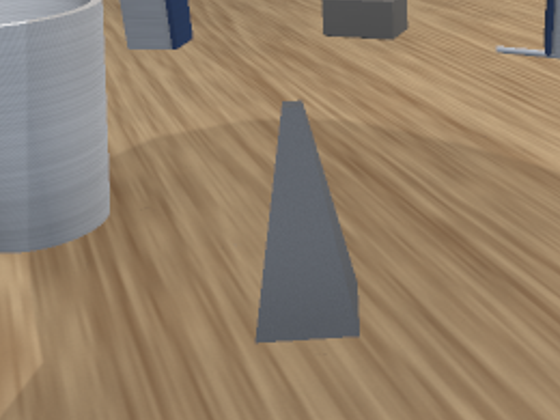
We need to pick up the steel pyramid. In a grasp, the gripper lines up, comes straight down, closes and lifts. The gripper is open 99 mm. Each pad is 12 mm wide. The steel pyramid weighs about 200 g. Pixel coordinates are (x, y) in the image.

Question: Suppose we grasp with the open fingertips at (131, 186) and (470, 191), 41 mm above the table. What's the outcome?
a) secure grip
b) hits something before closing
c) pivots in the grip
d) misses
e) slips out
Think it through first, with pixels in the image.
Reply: Way in: clear.
The fingers overlap it by 26 mm from their tips.
Width at the pads: 16 mm
Once gripped, the pads press on it about 10° from head-on.
Weight: about 200 g
Center of mass: (304, 254), 1 mm horizontally from the middle of where it's gripped
The pads can hold that.
Answer: a
